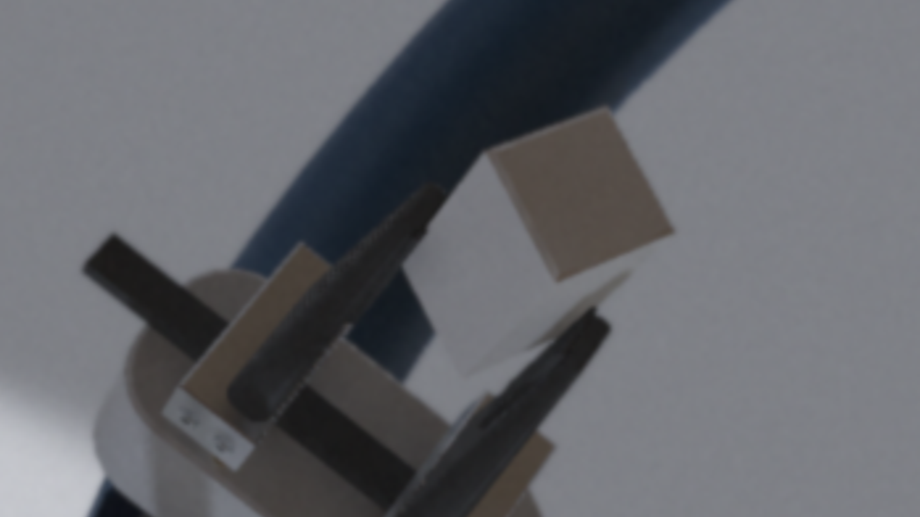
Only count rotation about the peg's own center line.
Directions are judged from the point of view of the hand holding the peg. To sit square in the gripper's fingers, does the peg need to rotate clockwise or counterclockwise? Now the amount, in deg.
clockwise, 27 degrees
